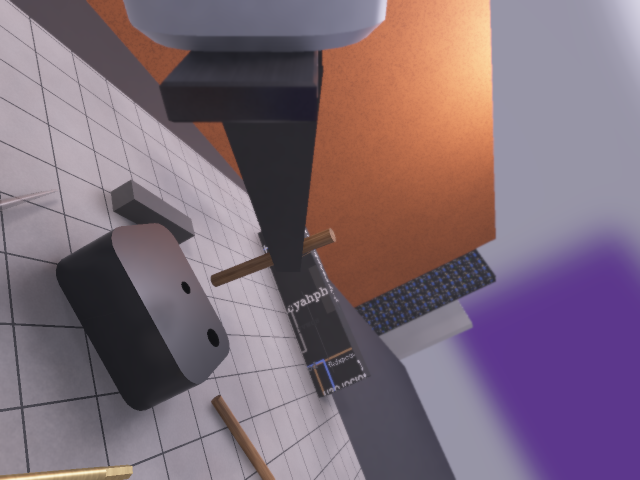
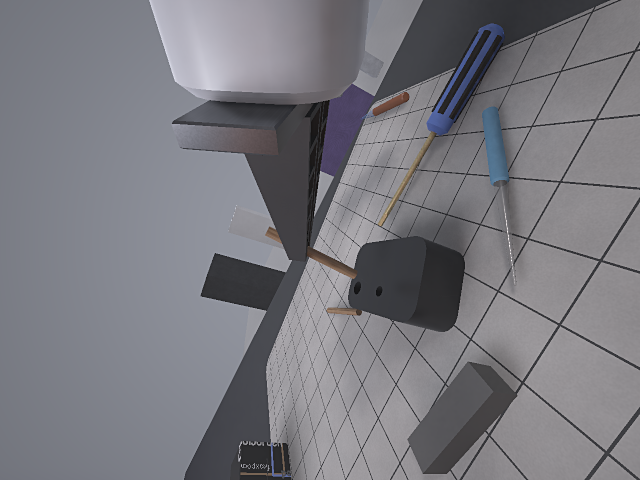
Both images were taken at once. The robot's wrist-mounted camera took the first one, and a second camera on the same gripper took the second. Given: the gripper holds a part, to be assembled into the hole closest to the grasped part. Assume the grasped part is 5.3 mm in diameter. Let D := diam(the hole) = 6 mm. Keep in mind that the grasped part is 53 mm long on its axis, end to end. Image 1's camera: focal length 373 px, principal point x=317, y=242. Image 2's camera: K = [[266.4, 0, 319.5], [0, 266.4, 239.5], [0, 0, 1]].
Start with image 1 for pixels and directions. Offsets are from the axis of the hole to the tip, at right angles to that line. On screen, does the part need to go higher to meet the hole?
Yes

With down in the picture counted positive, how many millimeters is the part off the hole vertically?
3.1 mm

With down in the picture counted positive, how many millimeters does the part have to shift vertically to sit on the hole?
-3.1 mm

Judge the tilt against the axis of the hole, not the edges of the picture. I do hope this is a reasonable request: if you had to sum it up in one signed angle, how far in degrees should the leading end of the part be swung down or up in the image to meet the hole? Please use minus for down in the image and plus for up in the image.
-6°

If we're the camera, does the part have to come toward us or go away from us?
away from us

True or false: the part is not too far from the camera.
True

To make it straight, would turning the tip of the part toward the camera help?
Yes
